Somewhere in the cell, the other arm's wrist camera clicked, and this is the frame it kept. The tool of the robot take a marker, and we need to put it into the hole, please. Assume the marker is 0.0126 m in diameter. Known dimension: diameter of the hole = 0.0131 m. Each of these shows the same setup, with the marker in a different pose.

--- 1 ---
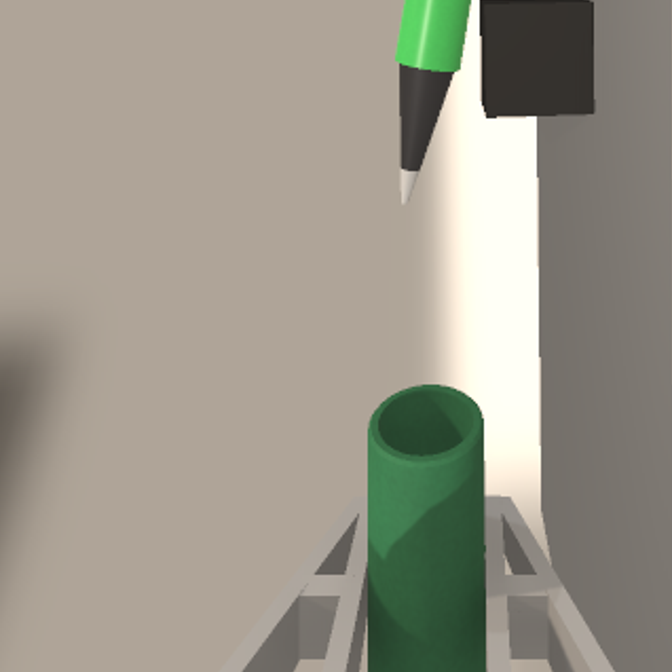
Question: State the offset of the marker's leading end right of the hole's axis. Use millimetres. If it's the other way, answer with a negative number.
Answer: -3.3
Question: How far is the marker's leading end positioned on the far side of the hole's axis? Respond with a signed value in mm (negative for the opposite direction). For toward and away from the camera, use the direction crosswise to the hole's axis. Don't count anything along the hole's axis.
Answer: 30.0
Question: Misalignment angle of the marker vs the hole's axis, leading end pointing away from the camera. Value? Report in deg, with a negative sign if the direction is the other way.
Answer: 3

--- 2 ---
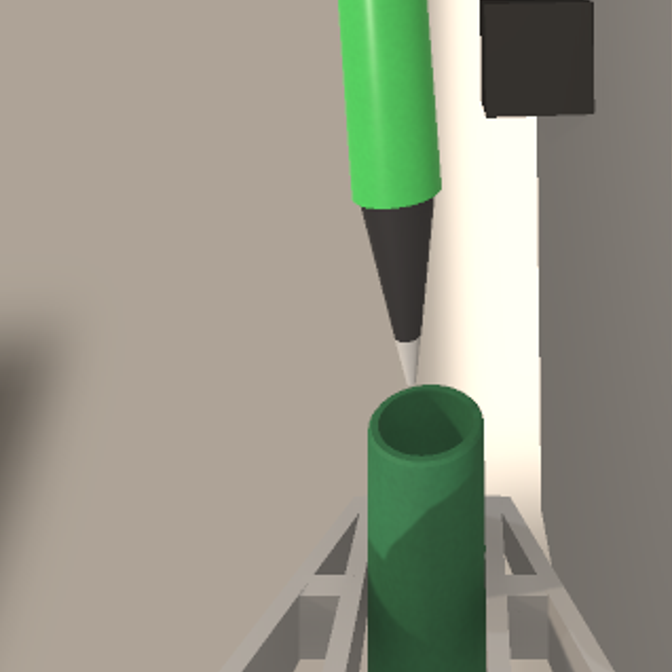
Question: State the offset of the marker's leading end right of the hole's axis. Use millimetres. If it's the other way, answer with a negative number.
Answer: -2.0
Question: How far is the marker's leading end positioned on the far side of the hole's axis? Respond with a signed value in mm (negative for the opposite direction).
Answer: 1.1
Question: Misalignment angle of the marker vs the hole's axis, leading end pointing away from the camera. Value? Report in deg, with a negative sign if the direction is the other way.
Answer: 2

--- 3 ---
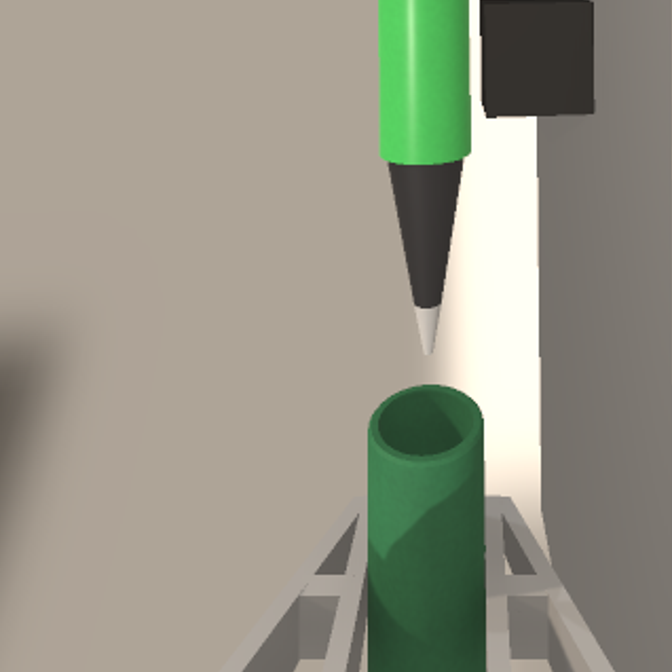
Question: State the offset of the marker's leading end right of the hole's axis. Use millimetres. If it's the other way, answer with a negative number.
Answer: 0.3
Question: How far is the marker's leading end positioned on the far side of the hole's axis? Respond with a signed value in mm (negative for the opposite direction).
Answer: -2.6
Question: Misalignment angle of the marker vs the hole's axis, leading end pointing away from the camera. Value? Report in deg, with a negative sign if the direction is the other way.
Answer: 0

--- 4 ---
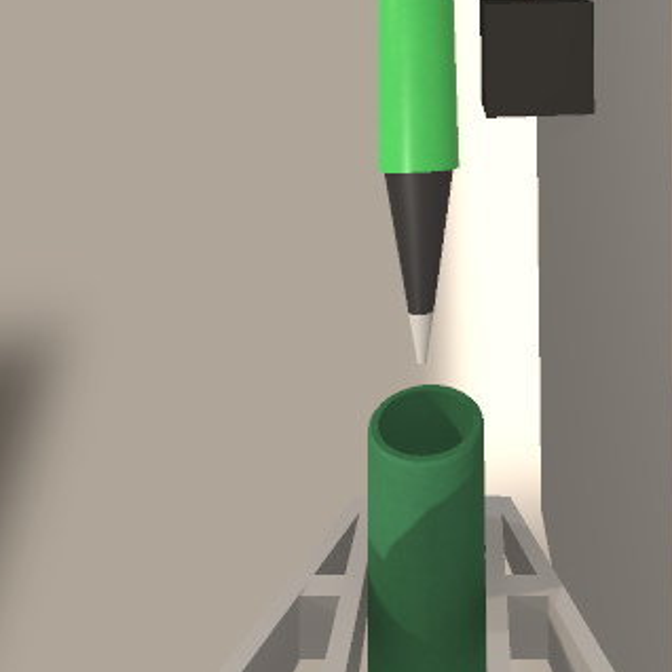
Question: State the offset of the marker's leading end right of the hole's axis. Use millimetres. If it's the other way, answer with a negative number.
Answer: -0.6
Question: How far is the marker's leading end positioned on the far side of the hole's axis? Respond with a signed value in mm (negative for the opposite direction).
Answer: 3.9
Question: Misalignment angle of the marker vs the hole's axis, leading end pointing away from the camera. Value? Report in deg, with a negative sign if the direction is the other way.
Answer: -11

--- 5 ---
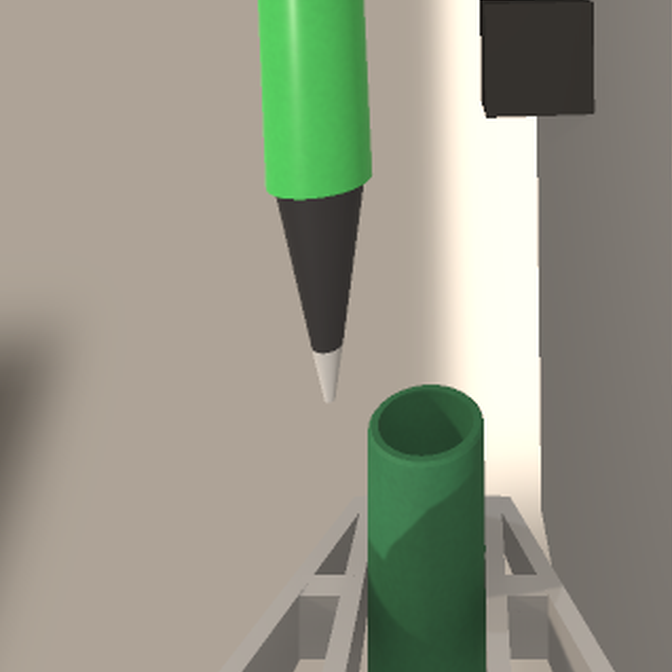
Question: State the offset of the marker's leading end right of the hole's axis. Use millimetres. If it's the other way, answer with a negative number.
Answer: -12.2
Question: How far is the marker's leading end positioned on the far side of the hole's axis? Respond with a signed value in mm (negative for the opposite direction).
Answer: -8.6
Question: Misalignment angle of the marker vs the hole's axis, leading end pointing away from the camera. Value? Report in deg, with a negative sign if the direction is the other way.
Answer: 2

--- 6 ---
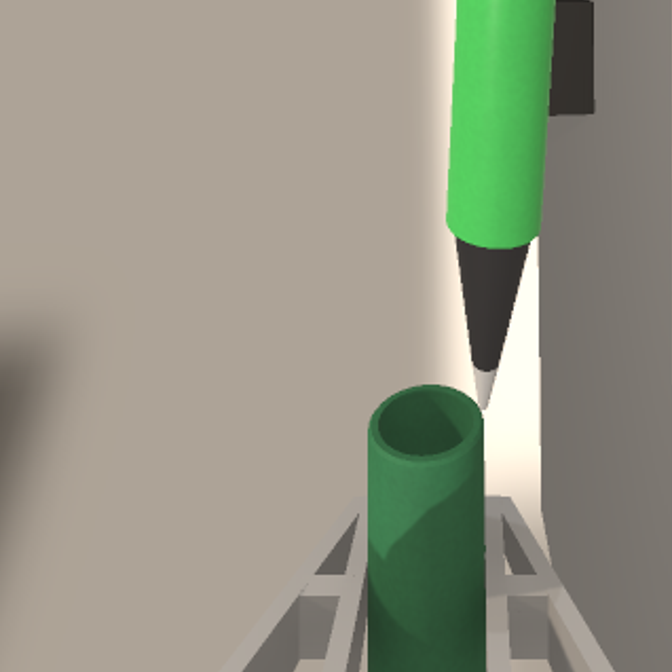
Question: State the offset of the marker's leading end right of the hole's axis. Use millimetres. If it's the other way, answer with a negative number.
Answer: 7.8
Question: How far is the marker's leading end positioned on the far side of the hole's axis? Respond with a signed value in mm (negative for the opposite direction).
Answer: -1.0
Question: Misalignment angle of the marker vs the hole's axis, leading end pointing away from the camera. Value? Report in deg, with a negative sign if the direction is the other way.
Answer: 9

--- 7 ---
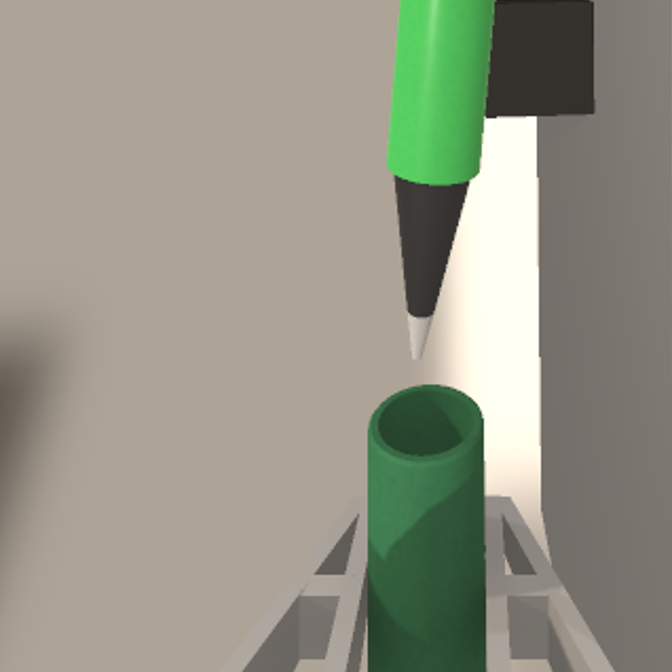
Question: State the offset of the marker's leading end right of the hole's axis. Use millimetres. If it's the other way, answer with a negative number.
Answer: -1.2
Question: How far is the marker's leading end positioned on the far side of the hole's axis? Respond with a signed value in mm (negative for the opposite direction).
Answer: -1.5
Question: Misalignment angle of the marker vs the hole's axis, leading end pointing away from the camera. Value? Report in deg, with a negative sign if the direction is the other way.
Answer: 6

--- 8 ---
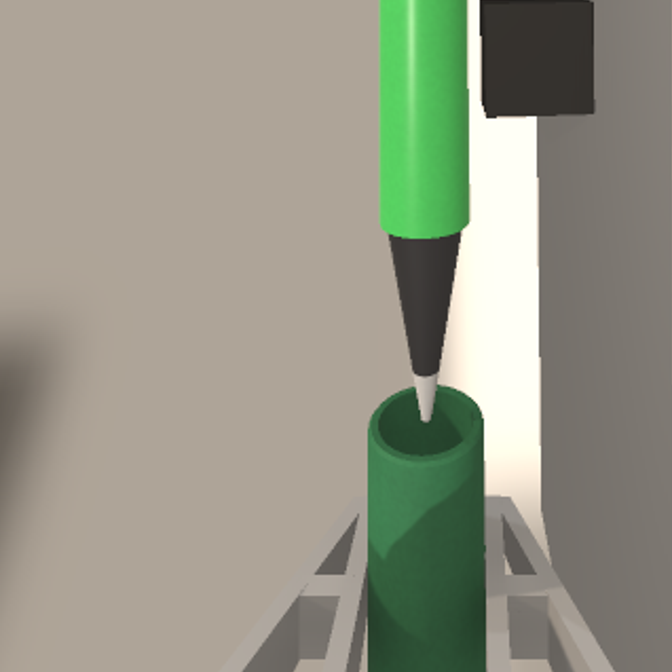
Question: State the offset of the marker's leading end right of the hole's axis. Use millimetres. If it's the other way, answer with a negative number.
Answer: 0.0
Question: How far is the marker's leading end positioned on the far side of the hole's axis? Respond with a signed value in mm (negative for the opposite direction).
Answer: 0.0
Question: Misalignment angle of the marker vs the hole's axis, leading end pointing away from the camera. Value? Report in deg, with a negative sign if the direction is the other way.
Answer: 0
